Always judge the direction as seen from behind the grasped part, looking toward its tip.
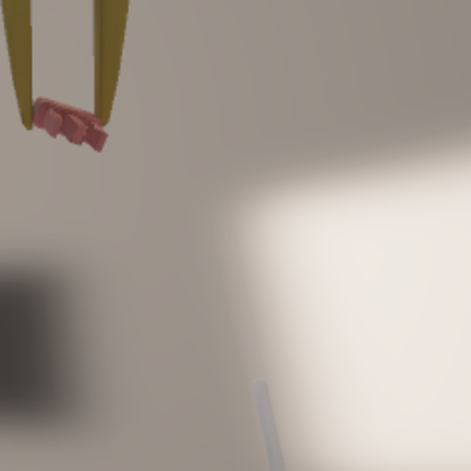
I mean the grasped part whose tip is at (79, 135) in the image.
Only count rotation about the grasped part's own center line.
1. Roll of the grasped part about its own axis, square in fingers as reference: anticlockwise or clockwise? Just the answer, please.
anticlockwise
